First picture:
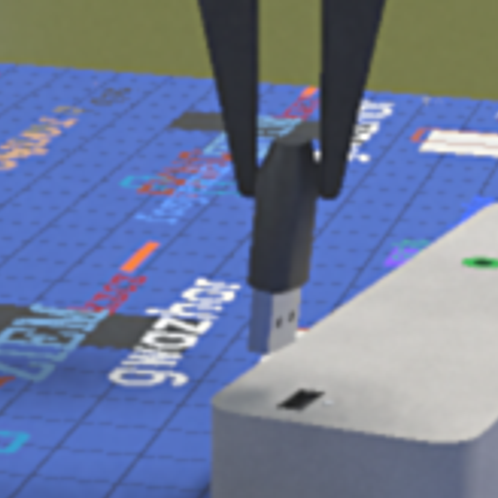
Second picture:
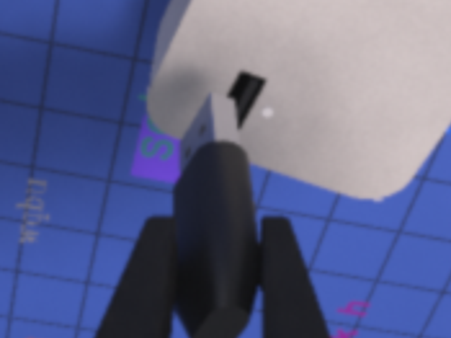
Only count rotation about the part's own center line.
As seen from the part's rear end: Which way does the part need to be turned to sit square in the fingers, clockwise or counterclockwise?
counterclockwise
